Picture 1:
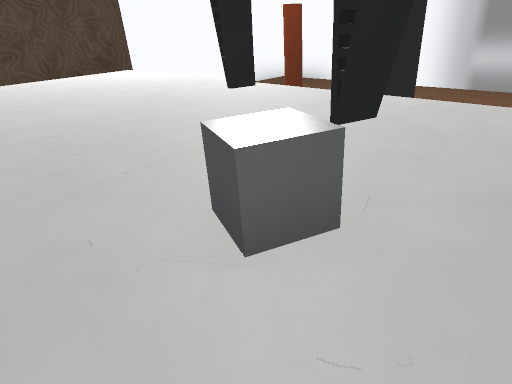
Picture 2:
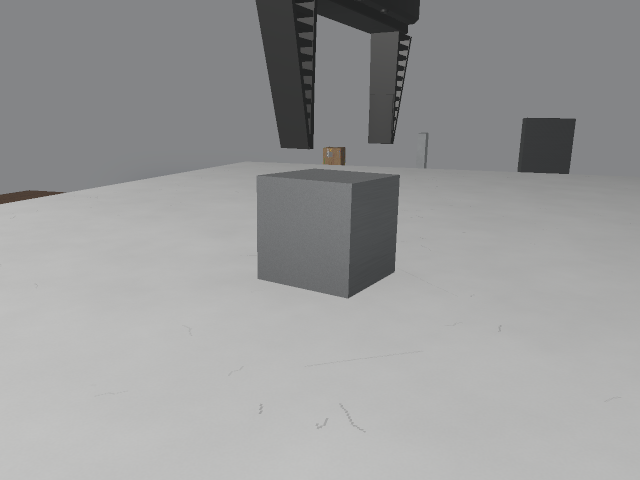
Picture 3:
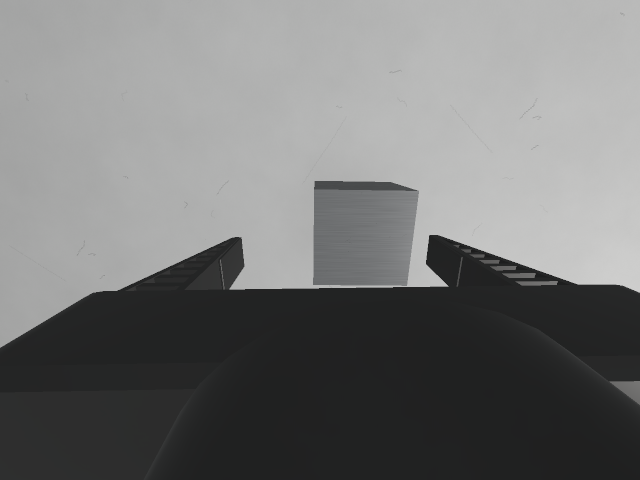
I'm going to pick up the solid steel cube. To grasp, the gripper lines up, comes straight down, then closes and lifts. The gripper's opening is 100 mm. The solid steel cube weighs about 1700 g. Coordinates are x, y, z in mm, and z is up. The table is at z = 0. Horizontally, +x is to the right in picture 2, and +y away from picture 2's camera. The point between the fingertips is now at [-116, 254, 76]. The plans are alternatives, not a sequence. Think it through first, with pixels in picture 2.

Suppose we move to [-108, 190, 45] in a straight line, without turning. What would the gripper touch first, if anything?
Path of the gripper's tip: [344, 145] to [365, 215]
Height above the table: 76 mm to 45 mm
After 54 mm, a finger hits the solid steel cube at [384, 173].
Answer: The solid steel cube

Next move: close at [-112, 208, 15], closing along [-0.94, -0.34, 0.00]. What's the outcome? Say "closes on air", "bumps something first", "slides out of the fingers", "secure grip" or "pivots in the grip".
Open fingertips: [259, 272] and [432, 258]
Their height above the table: 15 mm
Way in: clear.
The fingers overlap it by 45 mm from their tips.
They meet a corner or a slope.
That's too steep for friction to hold.
Answer: slides out of the fingers
